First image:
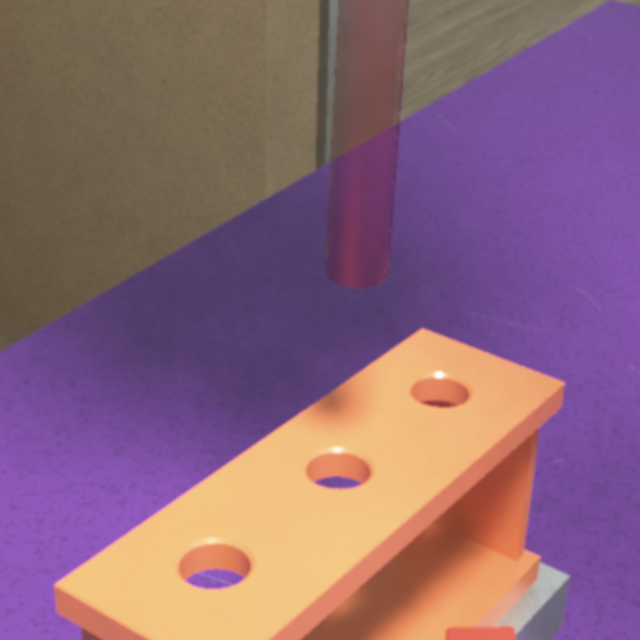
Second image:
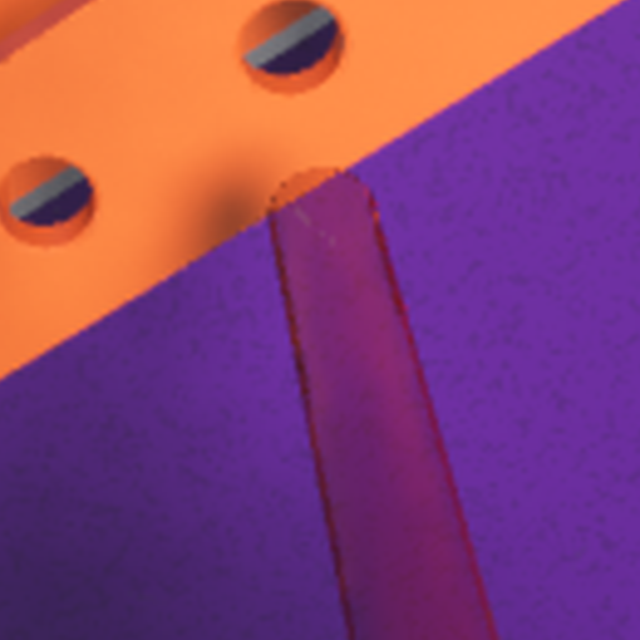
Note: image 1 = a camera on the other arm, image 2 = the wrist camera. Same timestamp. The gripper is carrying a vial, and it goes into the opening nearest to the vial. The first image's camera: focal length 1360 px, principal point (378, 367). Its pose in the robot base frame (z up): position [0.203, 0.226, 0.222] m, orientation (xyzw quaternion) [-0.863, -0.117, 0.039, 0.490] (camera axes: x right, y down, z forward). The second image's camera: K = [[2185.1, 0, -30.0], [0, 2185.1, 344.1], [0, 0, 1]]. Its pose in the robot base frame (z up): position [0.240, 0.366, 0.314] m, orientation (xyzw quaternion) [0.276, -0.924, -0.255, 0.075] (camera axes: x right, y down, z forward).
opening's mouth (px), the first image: (338, 467)
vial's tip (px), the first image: (356, 275)
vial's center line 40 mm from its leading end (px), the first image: (370, 54)
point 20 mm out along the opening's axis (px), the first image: (342, 379)
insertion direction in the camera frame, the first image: [-0.05, 0.85, 0.52]
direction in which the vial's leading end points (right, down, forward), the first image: [-0.06, 0.86, 0.50]
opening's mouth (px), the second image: (292, 49)
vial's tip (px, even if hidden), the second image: (321, 210)
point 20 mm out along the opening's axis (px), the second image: (314, 120)
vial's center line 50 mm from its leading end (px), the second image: (386, 488)
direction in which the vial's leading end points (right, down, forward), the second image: [0.02, -0.52, 0.85]
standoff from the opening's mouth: 40.9 mm
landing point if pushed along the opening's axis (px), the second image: (275, 54)
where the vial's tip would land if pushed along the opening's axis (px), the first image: (348, 464)

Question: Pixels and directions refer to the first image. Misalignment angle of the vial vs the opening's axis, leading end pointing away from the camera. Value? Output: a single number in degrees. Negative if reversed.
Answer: -1

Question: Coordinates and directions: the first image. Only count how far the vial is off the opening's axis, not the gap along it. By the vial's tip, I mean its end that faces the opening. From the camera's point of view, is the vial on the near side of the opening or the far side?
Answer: The far side.

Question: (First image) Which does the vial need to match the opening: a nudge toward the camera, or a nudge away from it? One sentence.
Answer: It needs a nudge toward the camera.

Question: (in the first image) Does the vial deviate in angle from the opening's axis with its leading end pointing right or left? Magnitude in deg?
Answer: left, 1°

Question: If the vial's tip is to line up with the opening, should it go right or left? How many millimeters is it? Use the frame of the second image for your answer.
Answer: right, 2.2 mm

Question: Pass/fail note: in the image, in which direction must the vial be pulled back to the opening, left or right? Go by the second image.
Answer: Right
